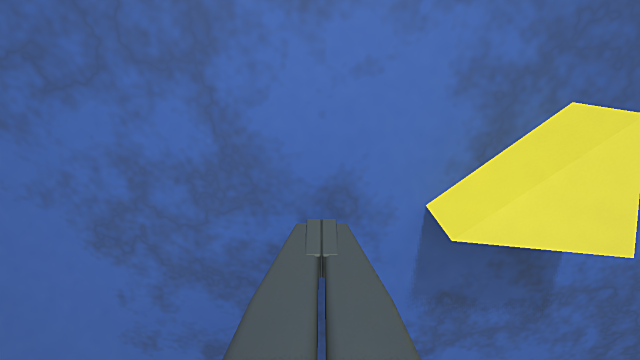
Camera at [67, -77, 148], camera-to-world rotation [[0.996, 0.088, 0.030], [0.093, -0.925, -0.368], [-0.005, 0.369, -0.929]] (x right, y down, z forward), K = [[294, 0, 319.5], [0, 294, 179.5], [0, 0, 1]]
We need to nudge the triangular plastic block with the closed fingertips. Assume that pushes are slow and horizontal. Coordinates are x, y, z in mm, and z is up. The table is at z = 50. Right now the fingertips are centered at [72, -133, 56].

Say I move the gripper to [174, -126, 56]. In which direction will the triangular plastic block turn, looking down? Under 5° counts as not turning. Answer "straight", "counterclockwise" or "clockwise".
straight
